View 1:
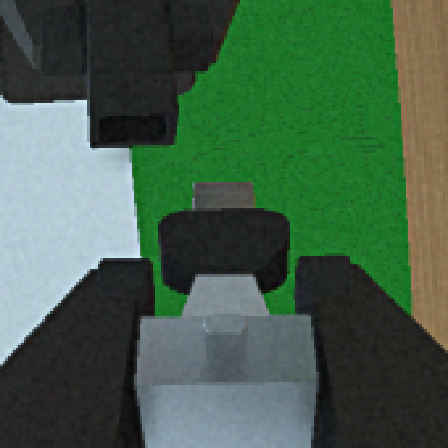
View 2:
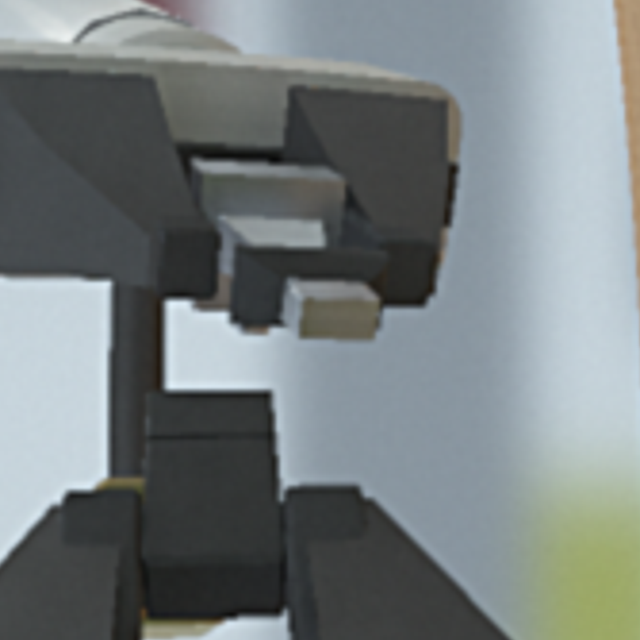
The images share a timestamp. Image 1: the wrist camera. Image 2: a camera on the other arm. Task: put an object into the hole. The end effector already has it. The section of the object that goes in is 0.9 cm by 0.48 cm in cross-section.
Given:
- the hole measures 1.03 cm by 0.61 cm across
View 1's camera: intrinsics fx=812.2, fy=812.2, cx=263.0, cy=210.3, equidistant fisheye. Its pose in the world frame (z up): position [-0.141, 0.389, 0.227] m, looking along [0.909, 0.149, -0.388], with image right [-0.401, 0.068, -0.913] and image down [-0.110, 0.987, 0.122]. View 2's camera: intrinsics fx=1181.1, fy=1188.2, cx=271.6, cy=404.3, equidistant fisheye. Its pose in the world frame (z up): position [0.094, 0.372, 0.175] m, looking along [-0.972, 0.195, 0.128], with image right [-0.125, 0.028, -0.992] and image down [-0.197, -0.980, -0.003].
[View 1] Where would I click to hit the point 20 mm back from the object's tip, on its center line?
(224, 285)
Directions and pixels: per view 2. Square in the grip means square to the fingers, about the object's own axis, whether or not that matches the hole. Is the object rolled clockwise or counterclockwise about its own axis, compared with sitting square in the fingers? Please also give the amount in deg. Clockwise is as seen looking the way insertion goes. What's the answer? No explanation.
0°
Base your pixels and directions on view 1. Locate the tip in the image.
(223, 193)
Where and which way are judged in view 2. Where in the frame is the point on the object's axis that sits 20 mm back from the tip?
(294, 272)
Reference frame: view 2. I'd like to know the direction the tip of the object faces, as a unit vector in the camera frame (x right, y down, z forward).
[0.22, 0.35, -0.91]
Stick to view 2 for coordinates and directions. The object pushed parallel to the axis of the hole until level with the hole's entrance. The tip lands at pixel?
(345, 356)
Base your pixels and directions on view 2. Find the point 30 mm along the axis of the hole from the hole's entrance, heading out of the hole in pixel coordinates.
(208, 269)
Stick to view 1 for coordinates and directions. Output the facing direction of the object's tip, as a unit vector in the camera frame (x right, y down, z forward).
[-0.05, -0.64, 0.77]
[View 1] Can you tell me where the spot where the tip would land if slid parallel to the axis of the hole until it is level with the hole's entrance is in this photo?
(217, 159)
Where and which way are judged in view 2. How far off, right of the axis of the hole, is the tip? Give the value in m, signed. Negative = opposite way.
+0.014
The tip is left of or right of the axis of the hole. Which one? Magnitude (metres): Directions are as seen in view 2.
0.014 m right
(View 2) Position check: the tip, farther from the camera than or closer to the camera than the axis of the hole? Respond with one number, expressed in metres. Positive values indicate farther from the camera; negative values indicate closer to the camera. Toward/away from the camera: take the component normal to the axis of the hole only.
-0.007
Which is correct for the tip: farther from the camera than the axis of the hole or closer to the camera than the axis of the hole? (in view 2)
closer
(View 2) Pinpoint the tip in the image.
(339, 319)
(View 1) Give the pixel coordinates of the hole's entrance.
(133, 128)
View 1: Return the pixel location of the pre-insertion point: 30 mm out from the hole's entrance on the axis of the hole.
(152, 314)
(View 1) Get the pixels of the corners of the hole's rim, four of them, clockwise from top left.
(98, 116), (169, 114), (166, 140), (98, 142)
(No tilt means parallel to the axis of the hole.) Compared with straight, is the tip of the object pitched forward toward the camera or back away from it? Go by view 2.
The tip is pitched forward toward the camera.
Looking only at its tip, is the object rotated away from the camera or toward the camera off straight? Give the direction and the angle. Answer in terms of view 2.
Toward the camera, 17°
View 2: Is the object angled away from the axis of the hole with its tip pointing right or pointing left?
right
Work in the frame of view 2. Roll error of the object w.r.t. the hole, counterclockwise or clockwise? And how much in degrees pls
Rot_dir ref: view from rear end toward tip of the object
7° counterclockwise
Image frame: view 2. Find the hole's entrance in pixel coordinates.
(211, 422)
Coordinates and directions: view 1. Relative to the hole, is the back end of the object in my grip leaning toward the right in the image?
No
